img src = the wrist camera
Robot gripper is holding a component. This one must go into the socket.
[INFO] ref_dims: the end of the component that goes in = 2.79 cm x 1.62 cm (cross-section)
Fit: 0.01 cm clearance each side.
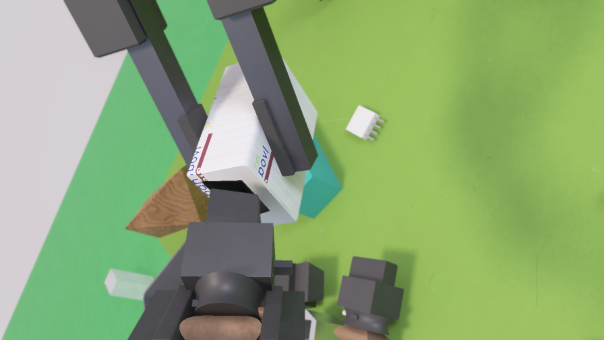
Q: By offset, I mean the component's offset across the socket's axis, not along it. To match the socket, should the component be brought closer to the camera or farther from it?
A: Farther
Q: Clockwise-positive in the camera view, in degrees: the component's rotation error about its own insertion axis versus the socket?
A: 28.0°
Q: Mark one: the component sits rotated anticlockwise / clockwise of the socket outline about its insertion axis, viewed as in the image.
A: clockwise
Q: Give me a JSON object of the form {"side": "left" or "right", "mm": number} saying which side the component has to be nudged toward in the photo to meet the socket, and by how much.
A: {"side": "left", "mm": 1}
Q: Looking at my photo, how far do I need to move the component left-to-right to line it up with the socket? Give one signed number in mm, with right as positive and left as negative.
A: -1 mm
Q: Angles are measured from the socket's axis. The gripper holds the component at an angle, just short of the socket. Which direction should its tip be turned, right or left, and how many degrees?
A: Right, 8.6 degrees
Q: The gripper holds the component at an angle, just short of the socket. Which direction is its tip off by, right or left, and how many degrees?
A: Left, 8.6 degrees
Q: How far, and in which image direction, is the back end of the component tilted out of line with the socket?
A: 8.6° to the right
